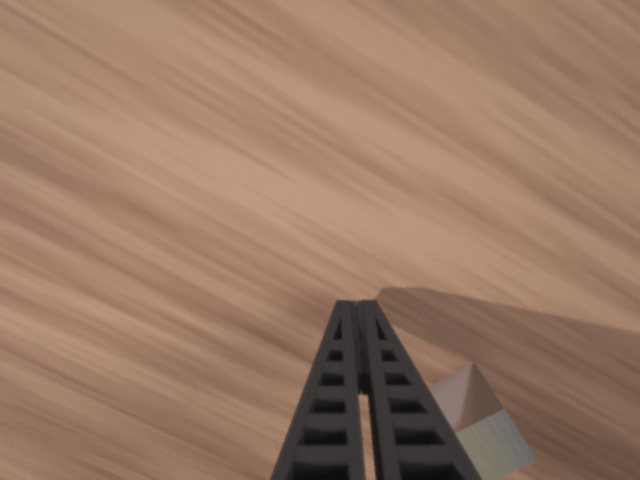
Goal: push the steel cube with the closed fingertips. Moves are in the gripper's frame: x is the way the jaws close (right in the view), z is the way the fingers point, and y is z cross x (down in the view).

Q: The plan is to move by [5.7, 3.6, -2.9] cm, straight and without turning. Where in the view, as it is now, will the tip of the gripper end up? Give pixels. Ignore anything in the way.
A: [532, 452]

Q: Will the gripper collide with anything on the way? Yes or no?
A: Yes
